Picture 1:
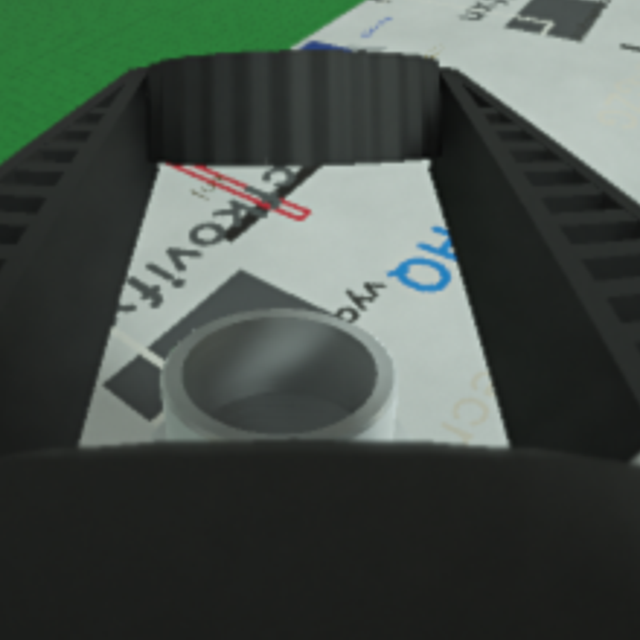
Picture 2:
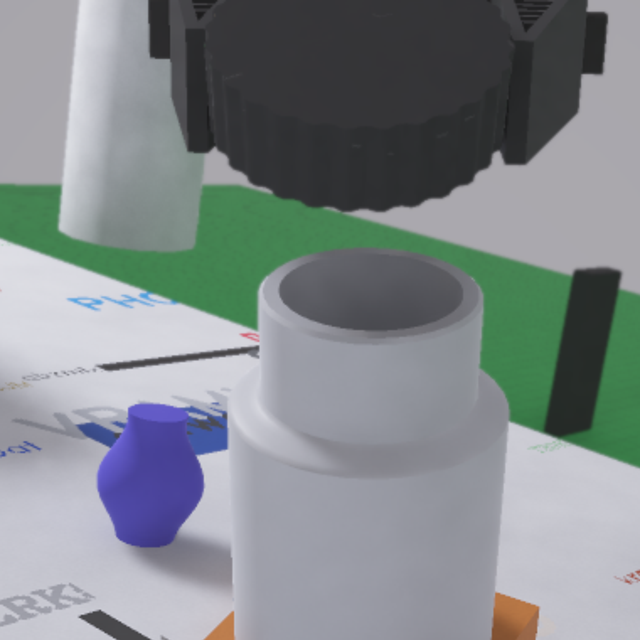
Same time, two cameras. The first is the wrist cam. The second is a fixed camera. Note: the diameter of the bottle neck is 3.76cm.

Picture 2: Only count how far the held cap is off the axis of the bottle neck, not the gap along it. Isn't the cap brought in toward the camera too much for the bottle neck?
Yes

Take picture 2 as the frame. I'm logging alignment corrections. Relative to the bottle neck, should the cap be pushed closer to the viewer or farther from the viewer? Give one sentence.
It should be pushed farther from the viewer.

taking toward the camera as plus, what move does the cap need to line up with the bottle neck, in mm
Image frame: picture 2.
-9 mm

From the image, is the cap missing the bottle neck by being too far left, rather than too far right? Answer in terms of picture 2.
Yes

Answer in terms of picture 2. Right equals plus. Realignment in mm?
3 mm

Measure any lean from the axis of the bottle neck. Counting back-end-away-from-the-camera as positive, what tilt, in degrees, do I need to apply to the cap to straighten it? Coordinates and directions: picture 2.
18 degrees

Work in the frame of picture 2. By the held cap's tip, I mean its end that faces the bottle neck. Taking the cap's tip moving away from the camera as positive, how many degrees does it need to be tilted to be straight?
-18°

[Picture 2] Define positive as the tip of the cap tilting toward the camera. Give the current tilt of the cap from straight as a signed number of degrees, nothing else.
-18
